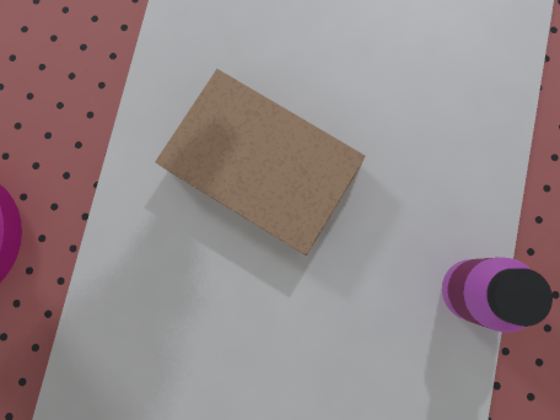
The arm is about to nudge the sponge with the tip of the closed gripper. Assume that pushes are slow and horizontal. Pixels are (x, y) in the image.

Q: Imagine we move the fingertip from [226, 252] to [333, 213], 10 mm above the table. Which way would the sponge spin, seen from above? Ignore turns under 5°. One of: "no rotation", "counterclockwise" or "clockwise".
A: counterclockwise
